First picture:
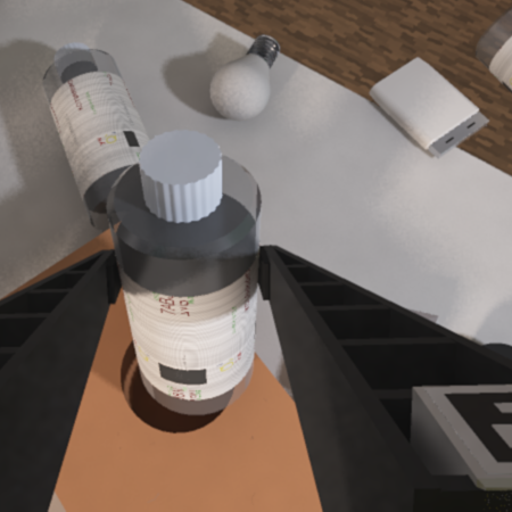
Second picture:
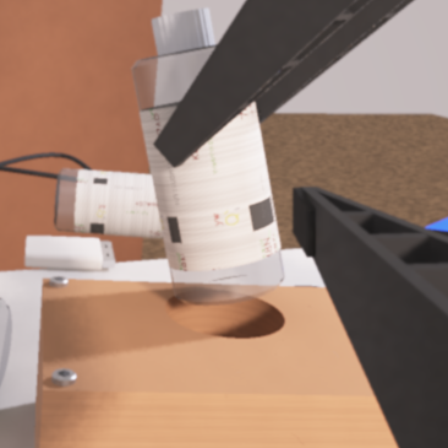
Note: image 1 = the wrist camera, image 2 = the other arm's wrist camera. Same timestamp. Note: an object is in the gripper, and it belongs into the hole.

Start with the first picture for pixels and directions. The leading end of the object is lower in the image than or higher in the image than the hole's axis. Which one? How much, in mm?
1.4 mm higher
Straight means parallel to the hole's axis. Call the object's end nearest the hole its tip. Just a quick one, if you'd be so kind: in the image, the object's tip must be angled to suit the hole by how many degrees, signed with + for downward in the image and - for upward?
-17°
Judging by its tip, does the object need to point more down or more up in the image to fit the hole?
up
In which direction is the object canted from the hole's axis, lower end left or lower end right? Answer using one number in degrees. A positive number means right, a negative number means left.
1
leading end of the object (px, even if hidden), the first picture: (196, 364)
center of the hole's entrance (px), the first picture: (177, 373)
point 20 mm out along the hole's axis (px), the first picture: (174, 358)
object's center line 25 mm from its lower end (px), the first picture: (193, 322)
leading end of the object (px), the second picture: (230, 289)
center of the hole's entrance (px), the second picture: (224, 312)
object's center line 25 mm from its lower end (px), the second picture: (216, 216)
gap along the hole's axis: 5.5 mm
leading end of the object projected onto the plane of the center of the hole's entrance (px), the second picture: (228, 305)
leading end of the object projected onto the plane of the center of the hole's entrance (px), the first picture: (197, 368)
